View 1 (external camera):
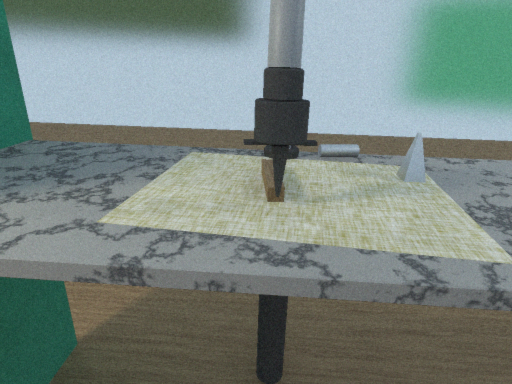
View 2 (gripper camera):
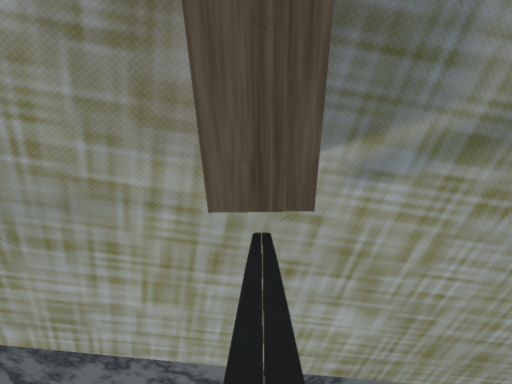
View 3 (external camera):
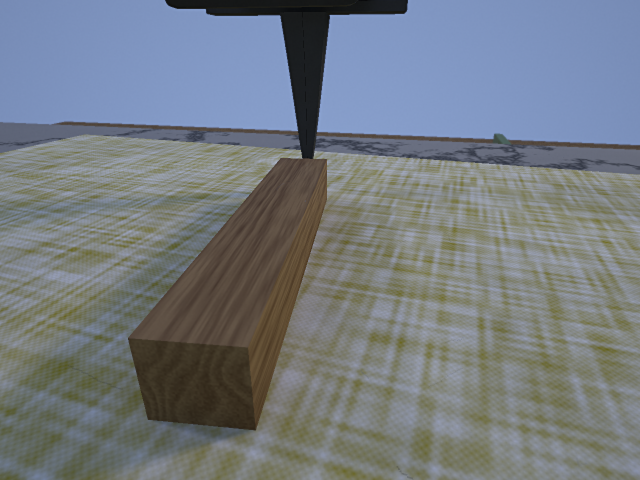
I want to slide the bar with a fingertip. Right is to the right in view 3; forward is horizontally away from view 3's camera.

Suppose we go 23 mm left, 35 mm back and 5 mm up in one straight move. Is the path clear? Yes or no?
No
